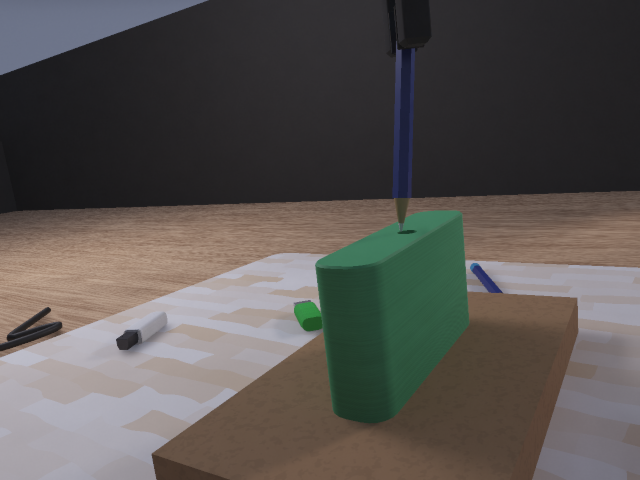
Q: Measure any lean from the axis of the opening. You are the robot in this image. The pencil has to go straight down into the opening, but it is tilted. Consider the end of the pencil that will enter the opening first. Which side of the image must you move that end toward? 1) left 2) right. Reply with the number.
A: 2

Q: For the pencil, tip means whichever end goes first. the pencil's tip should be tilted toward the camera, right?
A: no

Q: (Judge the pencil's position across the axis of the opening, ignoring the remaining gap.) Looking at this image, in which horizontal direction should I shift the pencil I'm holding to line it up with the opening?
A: To the right.

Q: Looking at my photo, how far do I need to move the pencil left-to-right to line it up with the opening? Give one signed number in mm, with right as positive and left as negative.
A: +2.4 mm

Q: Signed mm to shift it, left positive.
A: -2.4 mm
